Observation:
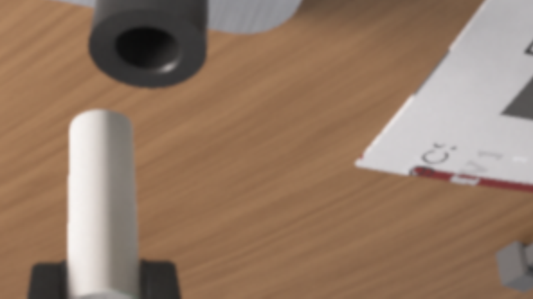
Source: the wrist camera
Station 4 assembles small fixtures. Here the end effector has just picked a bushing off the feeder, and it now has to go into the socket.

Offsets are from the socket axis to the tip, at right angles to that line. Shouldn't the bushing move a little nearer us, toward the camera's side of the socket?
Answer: Yes

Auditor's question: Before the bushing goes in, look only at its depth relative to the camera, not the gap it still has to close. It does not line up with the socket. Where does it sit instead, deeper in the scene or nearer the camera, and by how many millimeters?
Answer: Deeper in the scene, 9 mm

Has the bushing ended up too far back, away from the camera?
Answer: Yes

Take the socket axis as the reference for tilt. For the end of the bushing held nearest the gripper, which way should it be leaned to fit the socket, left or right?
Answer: left

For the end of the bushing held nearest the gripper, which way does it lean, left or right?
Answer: right

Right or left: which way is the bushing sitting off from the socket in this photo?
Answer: left

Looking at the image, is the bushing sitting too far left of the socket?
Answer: Yes

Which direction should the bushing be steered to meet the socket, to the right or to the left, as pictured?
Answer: It should be steered to the right.
